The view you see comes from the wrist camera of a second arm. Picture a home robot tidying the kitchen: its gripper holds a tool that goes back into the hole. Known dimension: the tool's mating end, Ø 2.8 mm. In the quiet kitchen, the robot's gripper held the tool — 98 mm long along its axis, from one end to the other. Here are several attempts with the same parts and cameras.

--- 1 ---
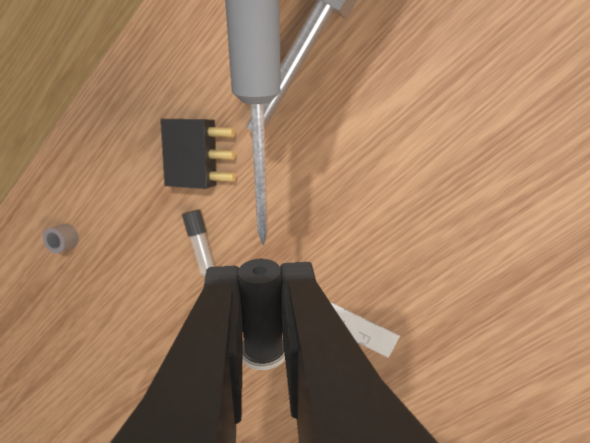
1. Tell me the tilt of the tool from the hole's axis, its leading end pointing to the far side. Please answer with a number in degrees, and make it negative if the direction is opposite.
0

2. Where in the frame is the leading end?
(263, 245)

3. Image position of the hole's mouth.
(259, 270)

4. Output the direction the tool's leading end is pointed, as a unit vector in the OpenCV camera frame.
[0.00, 0.87, 0.49]

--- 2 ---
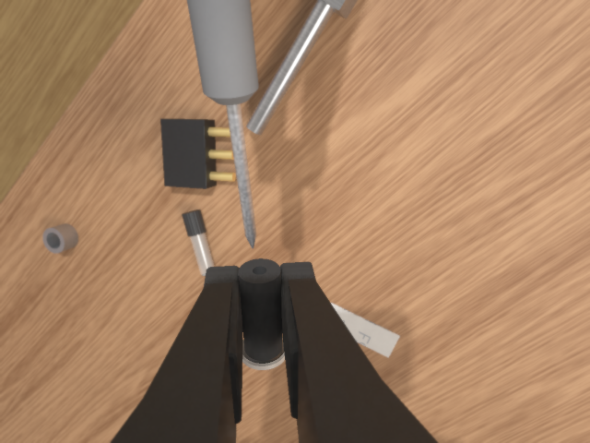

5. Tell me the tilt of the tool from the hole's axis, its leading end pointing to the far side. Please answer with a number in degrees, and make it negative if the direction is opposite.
6

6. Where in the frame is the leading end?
(252, 248)

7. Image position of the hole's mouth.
(259, 270)

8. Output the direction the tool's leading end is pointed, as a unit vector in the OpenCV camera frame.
[0.05, 0.81, 0.58]

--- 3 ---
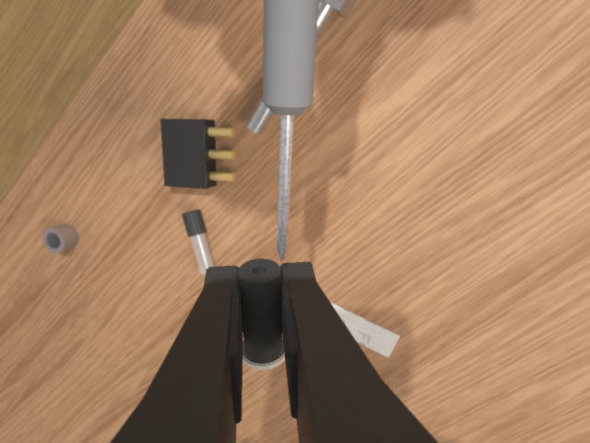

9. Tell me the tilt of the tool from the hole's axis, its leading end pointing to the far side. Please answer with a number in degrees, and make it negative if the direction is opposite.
-3

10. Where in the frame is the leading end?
(281, 261)

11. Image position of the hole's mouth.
(259, 270)

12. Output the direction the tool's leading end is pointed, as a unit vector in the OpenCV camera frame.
[-0.05, 0.90, 0.44]

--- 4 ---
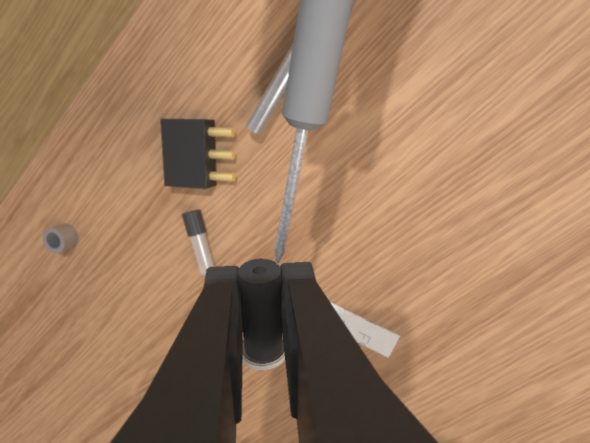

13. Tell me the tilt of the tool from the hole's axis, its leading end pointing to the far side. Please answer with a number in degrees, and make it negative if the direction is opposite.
-4

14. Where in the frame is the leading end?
(277, 264)

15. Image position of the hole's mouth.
(259, 270)

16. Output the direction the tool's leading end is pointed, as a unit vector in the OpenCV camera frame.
[-0.18, 0.89, 0.41]
